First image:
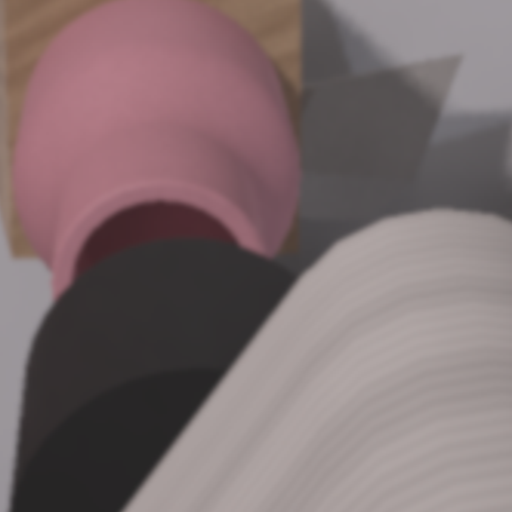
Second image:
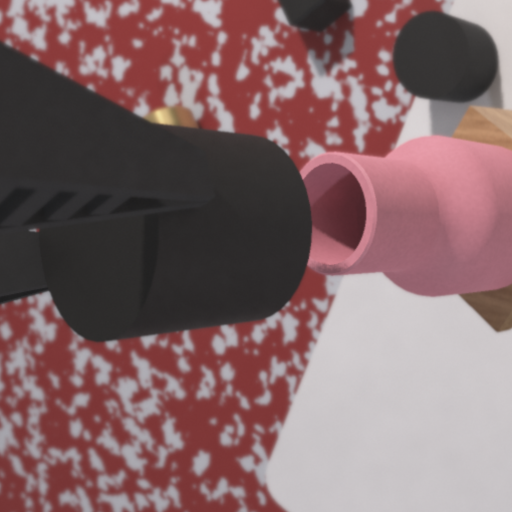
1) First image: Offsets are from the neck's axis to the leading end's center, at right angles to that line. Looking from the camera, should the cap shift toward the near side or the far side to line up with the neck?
Near side
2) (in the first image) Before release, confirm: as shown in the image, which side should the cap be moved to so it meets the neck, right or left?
Left
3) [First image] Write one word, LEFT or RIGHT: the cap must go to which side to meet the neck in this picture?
LEFT
